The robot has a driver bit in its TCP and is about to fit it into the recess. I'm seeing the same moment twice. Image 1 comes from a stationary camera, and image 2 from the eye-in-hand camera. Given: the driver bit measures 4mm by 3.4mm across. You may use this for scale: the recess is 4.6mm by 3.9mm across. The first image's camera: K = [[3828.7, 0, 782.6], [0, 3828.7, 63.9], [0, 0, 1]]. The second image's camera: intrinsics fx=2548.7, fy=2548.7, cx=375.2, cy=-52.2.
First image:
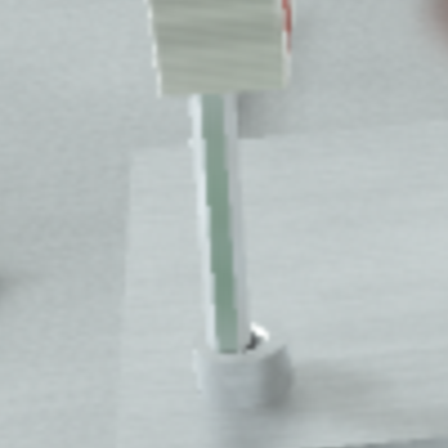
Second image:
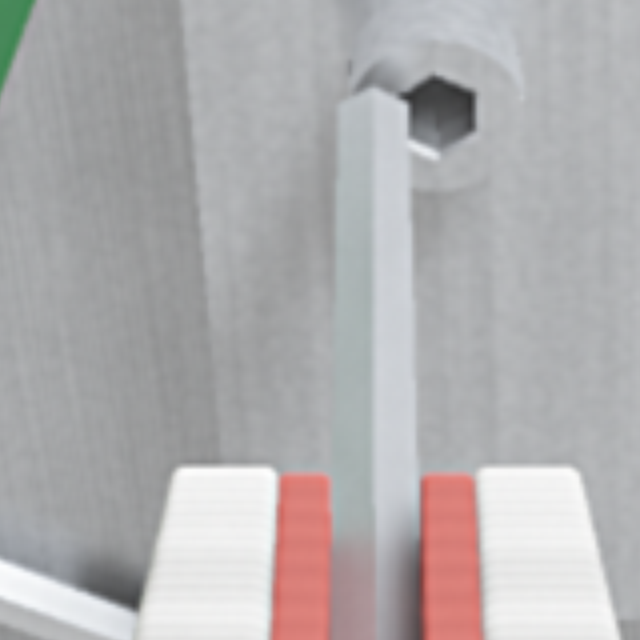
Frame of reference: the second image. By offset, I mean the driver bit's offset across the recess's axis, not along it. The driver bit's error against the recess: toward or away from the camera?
Toward
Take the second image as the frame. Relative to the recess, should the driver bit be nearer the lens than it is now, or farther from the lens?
Farther
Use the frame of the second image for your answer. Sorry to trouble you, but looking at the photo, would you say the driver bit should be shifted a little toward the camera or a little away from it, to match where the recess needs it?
away
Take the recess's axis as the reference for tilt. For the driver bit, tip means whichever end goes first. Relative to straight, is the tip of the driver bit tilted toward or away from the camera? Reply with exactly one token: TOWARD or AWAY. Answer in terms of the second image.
TOWARD
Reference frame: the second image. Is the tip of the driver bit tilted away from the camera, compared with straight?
No
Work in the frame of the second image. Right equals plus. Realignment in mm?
3 mm
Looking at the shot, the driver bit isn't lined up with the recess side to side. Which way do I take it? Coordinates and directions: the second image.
Right
